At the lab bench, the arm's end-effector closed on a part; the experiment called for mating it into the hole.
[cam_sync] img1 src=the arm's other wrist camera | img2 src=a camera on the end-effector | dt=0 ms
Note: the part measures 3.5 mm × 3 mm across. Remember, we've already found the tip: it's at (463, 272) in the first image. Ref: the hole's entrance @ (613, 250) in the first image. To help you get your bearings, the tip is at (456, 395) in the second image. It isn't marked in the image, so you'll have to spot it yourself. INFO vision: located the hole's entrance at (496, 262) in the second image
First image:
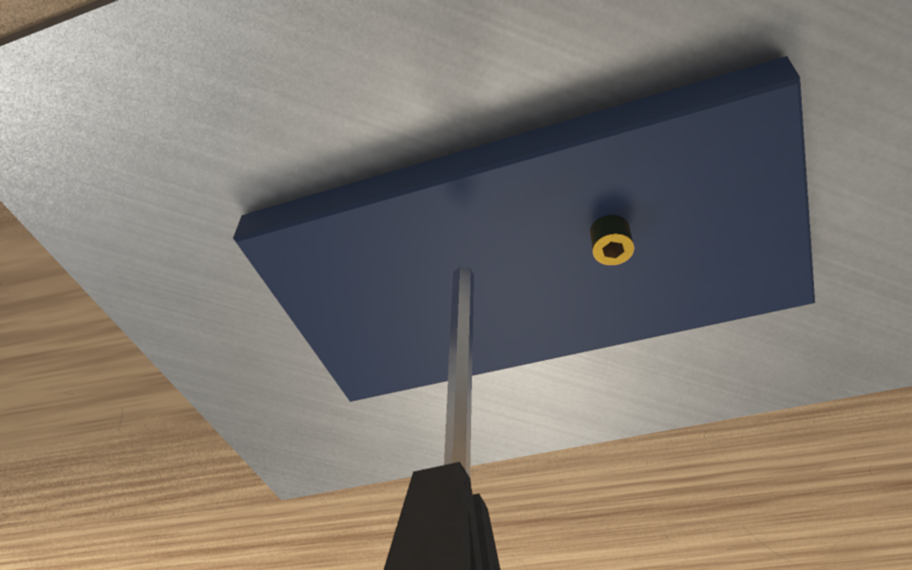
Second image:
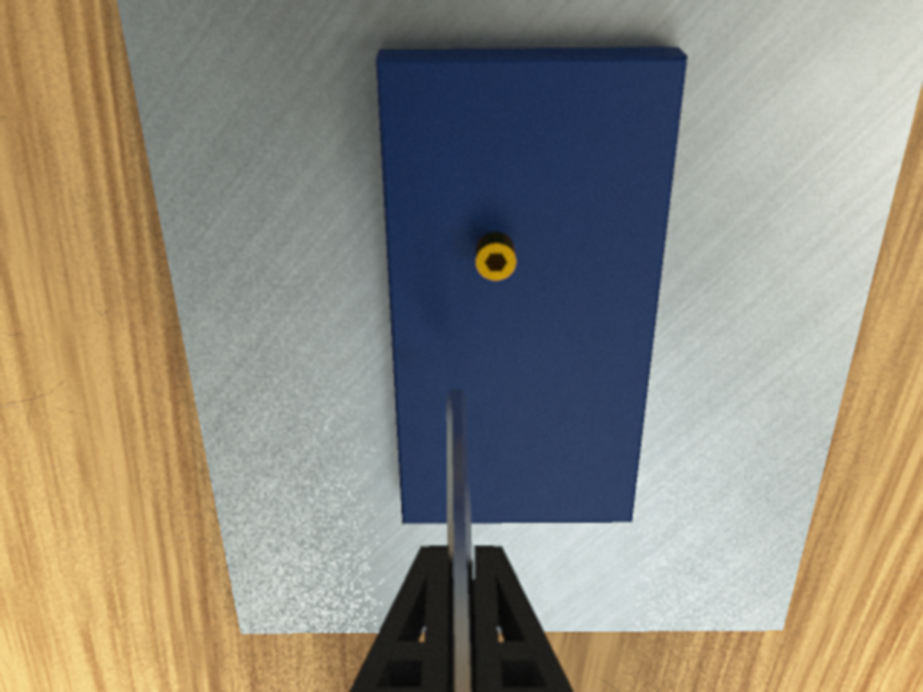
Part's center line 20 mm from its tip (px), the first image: (460, 368)
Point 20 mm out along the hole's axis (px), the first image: (629, 339)
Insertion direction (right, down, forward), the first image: [0.03, -0.68, 0.73]
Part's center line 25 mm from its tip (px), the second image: (458, 489)
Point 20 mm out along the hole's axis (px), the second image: (500, 321)
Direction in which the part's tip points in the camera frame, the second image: [-0.02, -0.52, 0.86]
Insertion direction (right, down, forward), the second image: [0.00, -0.51, 0.86]
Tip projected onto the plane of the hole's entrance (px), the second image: (456, 381)
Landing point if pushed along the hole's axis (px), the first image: (464, 254)

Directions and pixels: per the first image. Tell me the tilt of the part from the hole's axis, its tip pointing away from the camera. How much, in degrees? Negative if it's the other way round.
-1

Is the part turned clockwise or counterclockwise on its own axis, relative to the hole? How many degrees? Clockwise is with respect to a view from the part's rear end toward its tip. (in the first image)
0 degrees

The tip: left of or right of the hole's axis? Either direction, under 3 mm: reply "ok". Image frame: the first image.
Left

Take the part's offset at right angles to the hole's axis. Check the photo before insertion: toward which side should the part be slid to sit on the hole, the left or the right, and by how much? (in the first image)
The right, 24.4 mm

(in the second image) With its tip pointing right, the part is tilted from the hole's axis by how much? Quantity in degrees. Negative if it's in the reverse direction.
-1

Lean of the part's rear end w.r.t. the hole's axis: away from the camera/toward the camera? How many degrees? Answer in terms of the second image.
0 degrees
